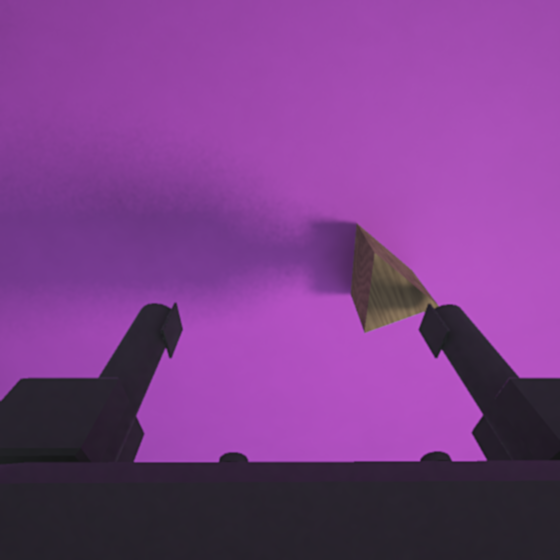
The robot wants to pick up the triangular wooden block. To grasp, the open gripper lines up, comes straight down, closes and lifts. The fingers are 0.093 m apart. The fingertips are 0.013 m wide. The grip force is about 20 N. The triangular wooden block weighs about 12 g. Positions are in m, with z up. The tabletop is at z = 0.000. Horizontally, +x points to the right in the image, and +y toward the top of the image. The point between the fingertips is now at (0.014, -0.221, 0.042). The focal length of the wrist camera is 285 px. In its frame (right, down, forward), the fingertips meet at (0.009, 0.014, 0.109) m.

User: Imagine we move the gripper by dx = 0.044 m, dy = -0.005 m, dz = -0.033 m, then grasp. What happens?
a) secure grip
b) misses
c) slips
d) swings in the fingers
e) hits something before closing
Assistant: a
